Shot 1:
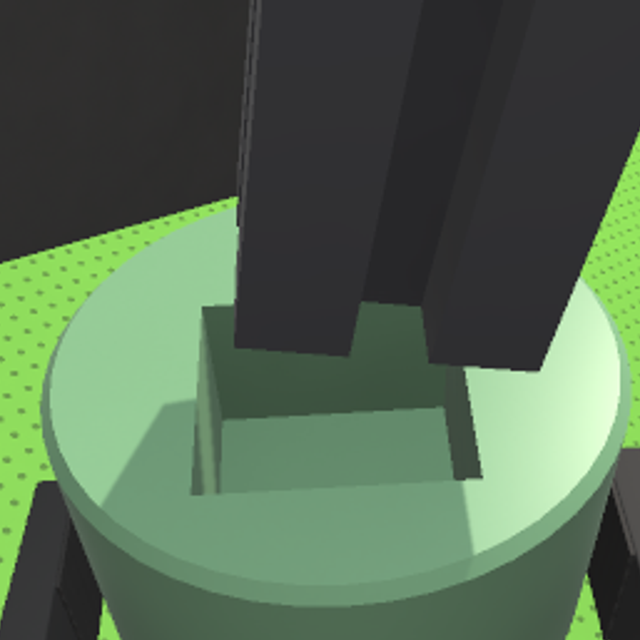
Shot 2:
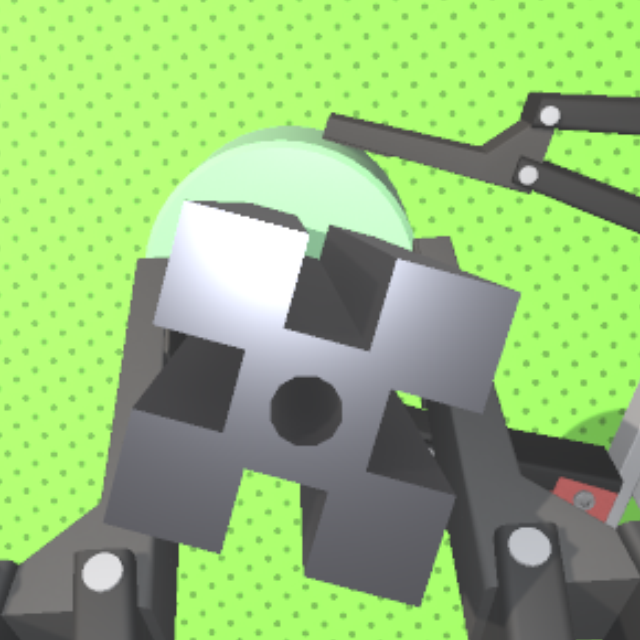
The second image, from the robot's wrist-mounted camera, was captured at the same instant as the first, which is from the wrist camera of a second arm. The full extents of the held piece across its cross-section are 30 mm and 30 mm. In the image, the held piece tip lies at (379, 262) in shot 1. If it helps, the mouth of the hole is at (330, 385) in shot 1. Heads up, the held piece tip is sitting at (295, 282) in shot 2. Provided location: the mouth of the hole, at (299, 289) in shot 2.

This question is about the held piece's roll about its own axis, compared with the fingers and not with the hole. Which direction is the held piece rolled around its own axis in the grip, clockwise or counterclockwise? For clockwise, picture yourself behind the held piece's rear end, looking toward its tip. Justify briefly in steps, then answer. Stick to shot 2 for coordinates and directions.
Across its tip, its midline runs from (234, 265) to (357, 298)
Square in the fingers, that would run from (232, 286) to (359, 277)
So it's rolled about 19° clockwise
Final answer: Clockwise
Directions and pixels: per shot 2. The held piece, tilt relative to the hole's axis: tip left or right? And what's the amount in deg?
1 degree left
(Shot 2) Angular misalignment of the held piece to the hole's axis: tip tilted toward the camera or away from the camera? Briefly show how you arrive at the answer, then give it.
If it were straight, the held piece would be seen about 15° from end-on
It's seen about 5° from end-on
Its rear end leans 15 - 5 = 10° toward the camera, so its tip points away from the camera
Final answer: Away
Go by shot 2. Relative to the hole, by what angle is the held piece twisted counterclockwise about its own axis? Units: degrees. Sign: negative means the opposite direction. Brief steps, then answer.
Across its tip, its midline runs from (234, 265) to (357, 298)
Matched to the hole, that would run from (234, 265) to (357, 298)
So it's rolled about 0°
Final answer: 0
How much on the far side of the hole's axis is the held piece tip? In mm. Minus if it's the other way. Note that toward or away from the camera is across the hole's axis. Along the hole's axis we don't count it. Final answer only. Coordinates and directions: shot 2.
-5.9
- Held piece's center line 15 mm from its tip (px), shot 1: (408, 126)
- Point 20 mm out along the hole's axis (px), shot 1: (322, 236)
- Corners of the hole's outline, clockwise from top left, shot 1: (201, 306), (451, 290), (483, 479), (190, 495)
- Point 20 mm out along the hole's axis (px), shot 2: (295, 312)
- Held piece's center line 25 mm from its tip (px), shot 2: (296, 292)
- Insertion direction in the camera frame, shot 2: [0.08, -0.34, 0.94]
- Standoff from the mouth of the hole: 15.2 mm
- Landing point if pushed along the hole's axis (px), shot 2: (298, 266)
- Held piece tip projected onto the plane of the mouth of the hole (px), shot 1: (379, 372)
